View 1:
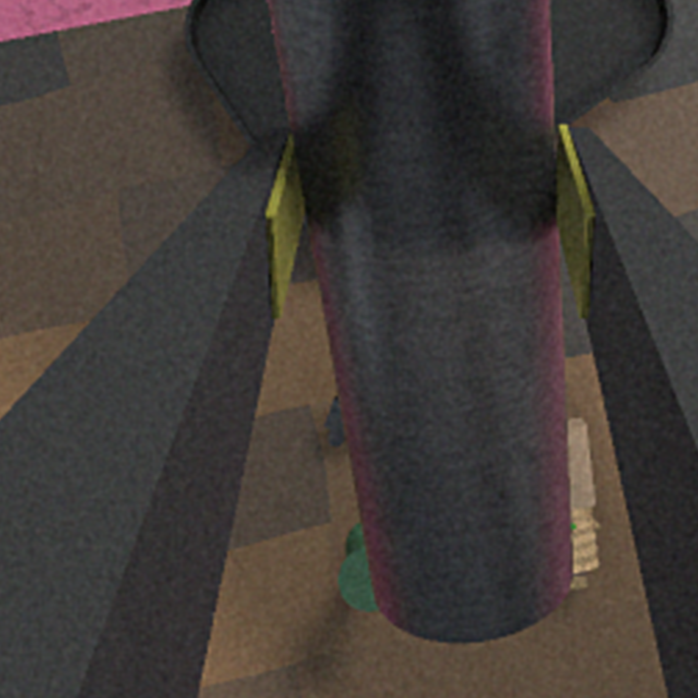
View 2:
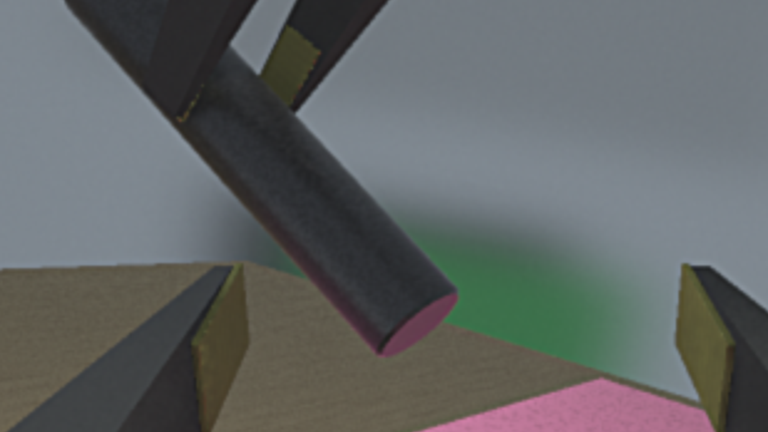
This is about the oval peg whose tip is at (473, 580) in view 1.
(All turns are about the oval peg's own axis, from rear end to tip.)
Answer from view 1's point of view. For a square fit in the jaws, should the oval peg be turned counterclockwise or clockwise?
Clockwise

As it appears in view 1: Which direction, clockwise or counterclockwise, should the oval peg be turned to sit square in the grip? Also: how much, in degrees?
5.8 degrees clockwise

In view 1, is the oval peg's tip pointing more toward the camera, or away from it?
Away

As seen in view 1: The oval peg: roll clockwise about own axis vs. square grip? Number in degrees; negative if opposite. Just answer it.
-5.8

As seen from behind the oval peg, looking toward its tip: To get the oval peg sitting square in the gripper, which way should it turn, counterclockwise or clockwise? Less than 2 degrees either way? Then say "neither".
Clockwise
